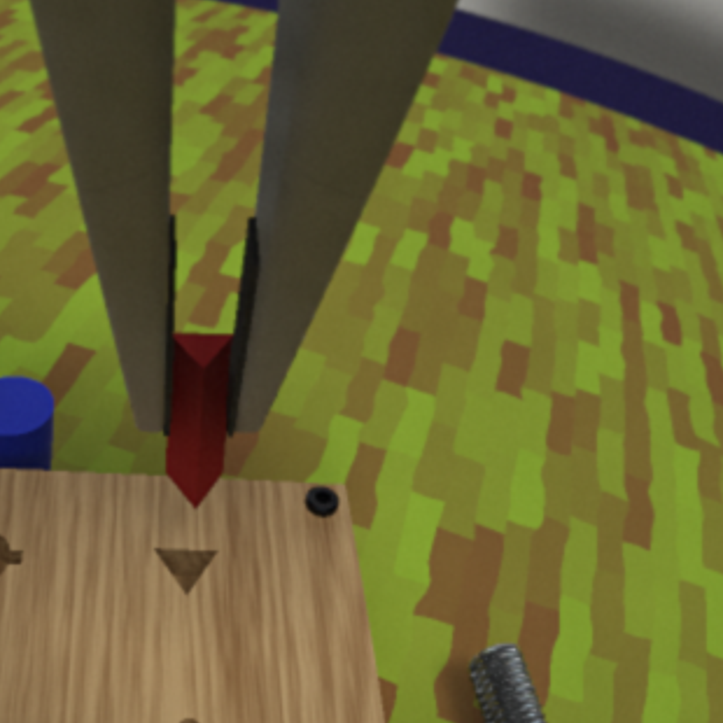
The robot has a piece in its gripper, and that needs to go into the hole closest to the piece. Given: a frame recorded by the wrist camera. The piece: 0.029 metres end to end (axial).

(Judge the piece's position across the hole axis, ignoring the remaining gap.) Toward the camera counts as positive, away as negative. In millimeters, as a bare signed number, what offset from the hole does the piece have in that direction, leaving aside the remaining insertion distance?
-2.8
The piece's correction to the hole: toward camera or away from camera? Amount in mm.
Toward camera, 2.8 mm.
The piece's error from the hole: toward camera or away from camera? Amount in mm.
Away from camera, 2.8 mm.
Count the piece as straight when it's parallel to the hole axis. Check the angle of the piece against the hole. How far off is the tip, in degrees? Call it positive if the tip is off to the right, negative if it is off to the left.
+3°
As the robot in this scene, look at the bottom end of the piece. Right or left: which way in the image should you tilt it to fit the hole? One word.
left
